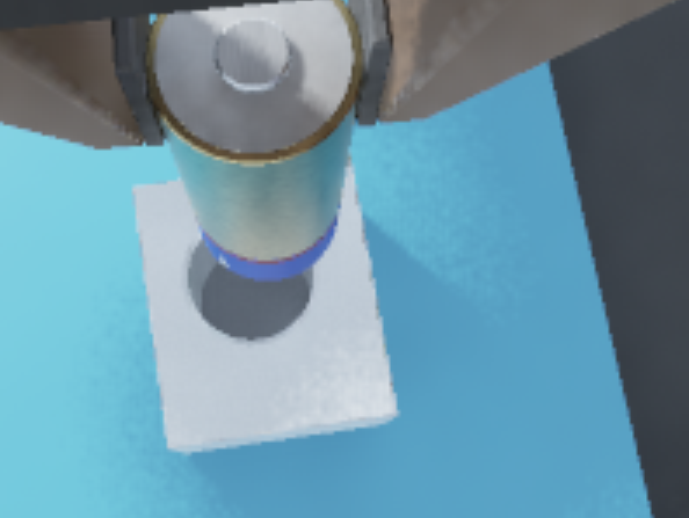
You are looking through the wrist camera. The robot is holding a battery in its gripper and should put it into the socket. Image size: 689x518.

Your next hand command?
Shift the battery 4 mm to the left and 1 mm toward the bottom of the picture. Then slide it straight in.
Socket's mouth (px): (250, 276)
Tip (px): (267, 211)
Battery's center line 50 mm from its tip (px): (257, 106)
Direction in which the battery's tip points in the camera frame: [0.09, 0.25, 0.96]
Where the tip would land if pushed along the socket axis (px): (273, 268)
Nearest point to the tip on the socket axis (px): (238, 221)
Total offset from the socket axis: 4 mm
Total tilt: 0.0 degrees
